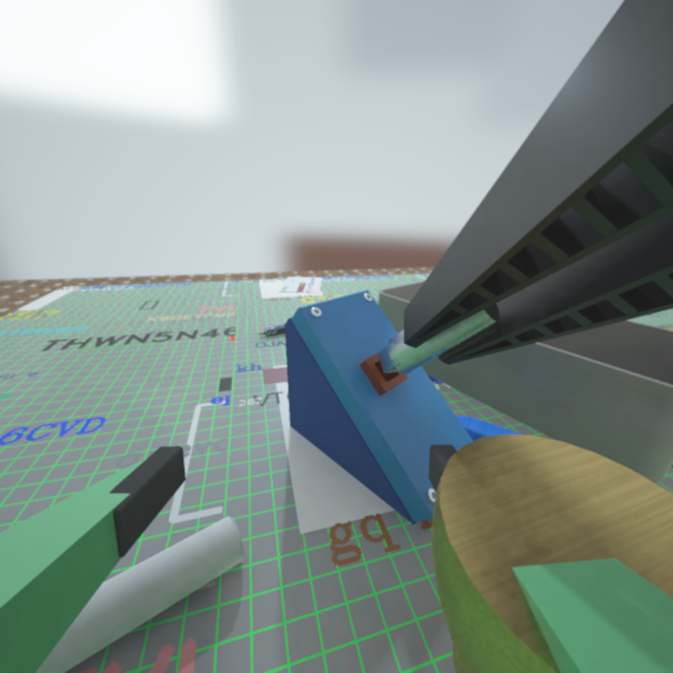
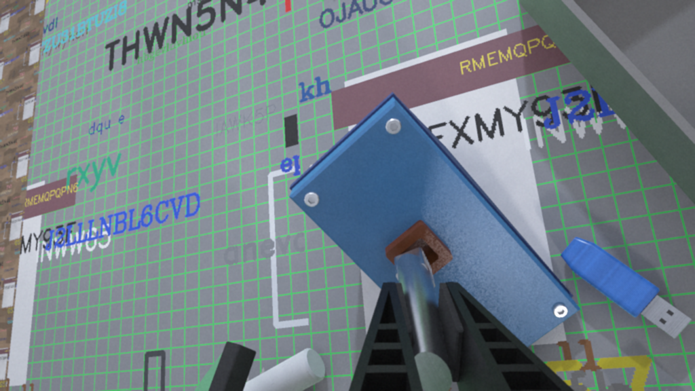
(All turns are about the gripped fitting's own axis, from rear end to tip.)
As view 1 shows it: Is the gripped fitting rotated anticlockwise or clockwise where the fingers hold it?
anticlockwise
